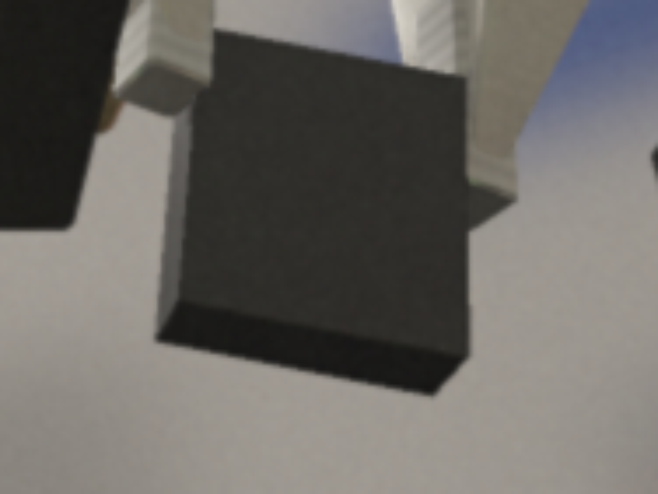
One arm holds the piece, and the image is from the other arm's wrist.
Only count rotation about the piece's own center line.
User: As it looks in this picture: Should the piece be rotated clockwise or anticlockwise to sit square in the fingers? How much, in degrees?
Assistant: 16 degrees clockwise
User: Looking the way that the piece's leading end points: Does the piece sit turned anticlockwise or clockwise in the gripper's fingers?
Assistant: Clockwise
